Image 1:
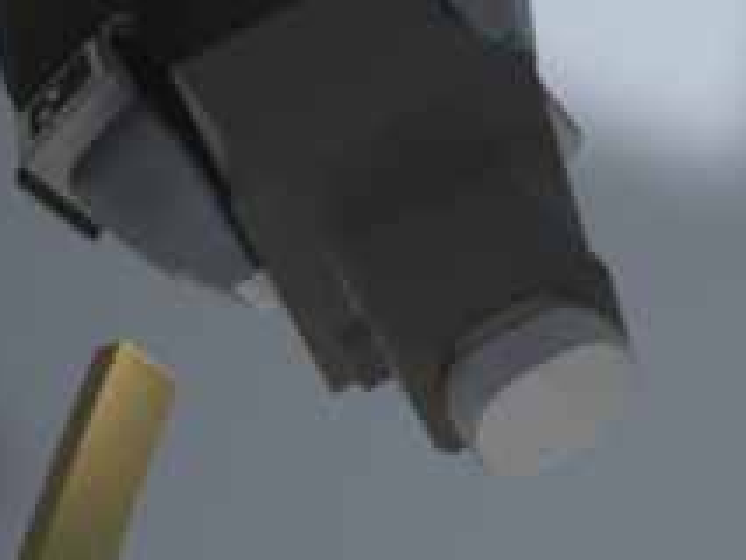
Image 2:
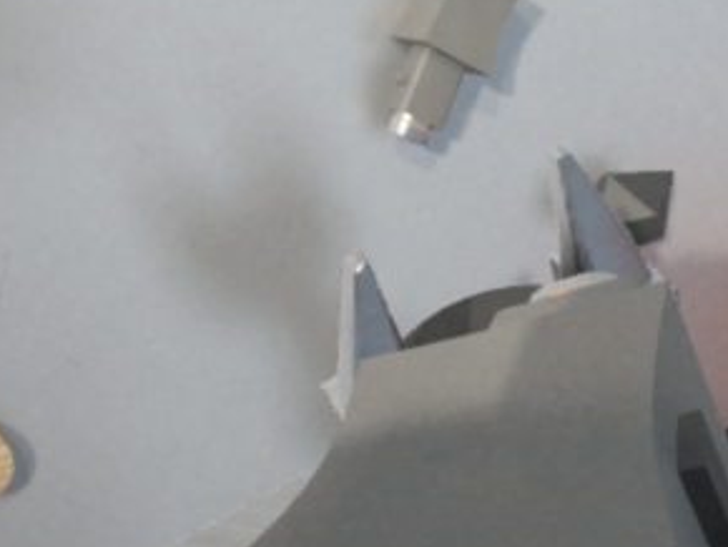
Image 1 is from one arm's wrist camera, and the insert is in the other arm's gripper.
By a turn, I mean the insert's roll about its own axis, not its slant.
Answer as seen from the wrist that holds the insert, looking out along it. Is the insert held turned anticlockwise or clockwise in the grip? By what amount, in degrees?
Anticlockwise, 19 deg
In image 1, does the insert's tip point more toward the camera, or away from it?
Toward
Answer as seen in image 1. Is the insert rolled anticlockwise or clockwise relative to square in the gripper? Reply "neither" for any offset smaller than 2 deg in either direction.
Clockwise
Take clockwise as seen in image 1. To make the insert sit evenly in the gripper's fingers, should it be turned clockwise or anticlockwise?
Anticlockwise
